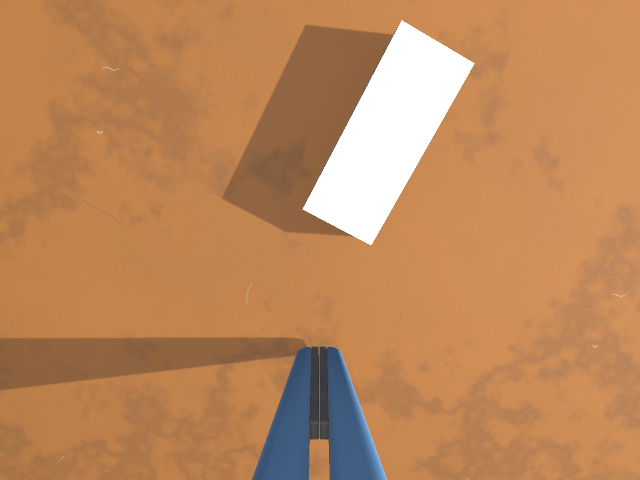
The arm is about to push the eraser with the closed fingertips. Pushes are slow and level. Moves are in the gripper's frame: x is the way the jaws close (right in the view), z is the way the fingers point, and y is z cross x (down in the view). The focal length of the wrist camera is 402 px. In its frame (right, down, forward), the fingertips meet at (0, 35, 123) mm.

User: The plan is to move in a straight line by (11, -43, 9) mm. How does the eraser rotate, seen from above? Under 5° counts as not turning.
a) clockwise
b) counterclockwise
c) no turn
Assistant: c

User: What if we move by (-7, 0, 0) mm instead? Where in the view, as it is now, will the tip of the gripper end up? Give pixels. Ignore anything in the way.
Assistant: (294, 353)

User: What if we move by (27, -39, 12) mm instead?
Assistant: (411, 221)
